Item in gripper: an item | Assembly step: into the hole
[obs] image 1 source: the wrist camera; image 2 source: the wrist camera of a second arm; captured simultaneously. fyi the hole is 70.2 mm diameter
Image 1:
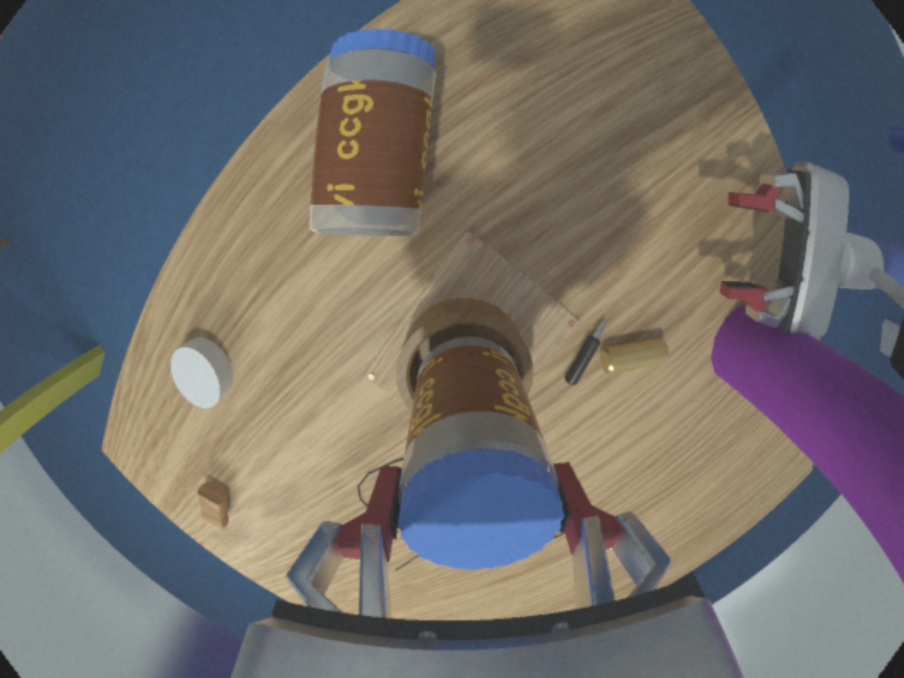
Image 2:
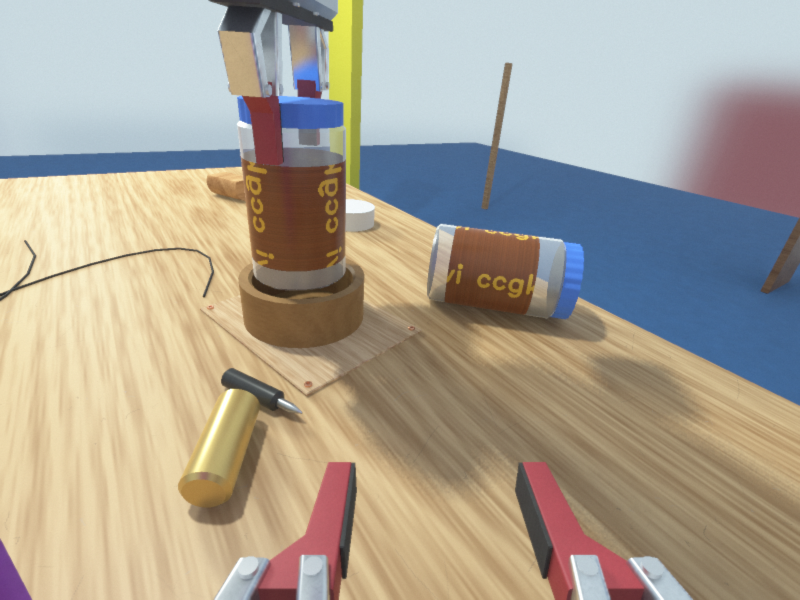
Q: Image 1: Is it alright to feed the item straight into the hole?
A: Yes. It's lined up and straight, so guide it straight in.
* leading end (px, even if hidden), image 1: [467, 382]
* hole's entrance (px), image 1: [465, 379]
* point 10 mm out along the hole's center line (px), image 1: [466, 387]
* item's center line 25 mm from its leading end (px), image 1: [470, 404]
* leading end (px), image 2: [300, 271]
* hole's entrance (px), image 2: [303, 274]
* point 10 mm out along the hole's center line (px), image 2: [302, 261]
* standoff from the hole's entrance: 2.4 mm
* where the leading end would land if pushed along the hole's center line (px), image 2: [300, 275]
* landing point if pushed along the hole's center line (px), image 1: [467, 380]
